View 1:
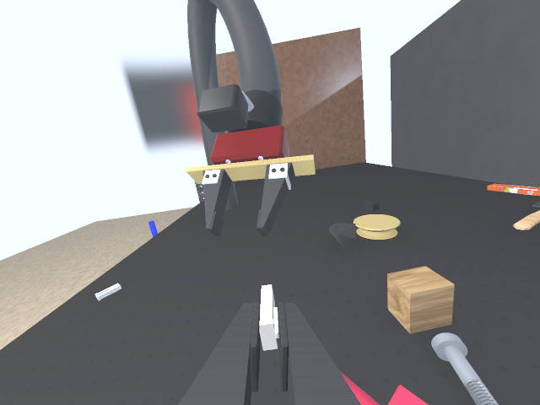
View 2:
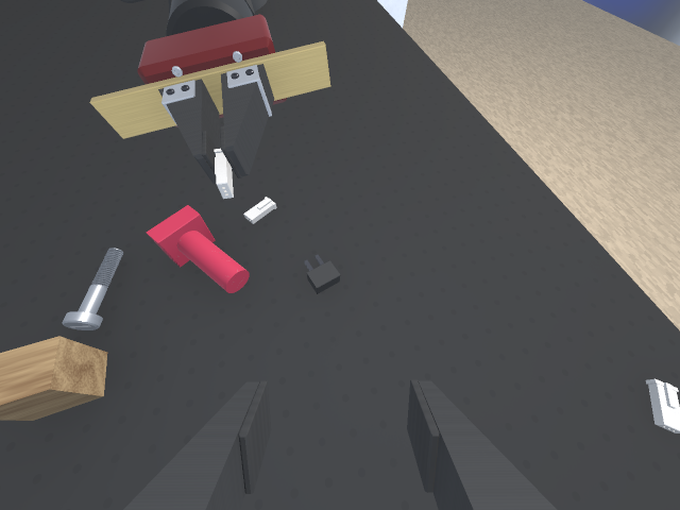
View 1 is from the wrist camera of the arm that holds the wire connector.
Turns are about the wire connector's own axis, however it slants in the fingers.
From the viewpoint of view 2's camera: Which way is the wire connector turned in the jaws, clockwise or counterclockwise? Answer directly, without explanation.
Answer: clockwise
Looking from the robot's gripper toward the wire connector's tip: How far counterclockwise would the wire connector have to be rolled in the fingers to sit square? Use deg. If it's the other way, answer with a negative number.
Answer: -8.7
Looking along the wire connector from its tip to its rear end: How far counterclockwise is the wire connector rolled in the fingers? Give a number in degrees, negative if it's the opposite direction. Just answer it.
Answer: -8.7
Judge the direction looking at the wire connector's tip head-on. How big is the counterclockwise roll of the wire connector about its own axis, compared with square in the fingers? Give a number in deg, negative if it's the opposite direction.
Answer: -8.7
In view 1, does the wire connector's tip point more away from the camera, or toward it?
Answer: away
